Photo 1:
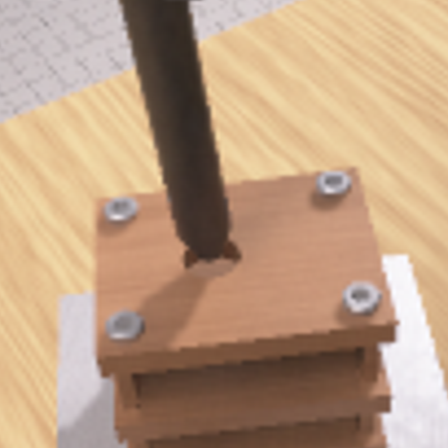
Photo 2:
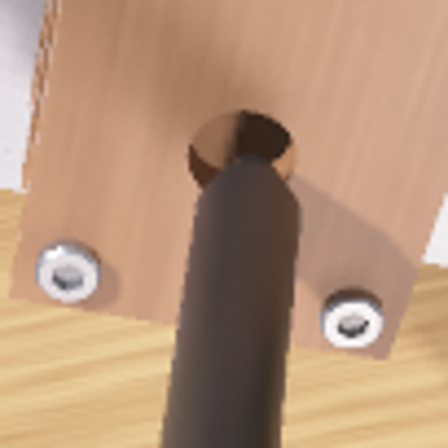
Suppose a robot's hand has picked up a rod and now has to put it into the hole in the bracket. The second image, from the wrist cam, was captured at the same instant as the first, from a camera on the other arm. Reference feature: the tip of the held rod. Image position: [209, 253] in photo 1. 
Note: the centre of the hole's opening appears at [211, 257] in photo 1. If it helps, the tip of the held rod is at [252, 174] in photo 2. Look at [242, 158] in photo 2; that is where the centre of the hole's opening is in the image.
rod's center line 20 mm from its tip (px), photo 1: [189, 164]
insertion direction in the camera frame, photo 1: [0.10, 0.64, 0.76]
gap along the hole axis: 2.1 mm
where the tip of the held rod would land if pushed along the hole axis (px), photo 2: [252, 163]
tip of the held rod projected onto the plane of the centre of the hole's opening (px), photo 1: [210, 261]
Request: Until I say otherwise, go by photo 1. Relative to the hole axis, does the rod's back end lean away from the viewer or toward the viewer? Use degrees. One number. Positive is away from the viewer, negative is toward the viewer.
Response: 5
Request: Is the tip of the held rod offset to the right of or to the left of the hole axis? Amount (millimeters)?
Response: 0.4 mm left
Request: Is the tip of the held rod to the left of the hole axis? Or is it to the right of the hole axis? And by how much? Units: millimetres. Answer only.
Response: 0.4 mm left
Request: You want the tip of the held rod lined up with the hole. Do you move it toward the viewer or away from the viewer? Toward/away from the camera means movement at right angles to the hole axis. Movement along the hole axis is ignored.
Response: away
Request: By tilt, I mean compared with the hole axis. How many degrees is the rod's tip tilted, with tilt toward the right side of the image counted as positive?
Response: 4°
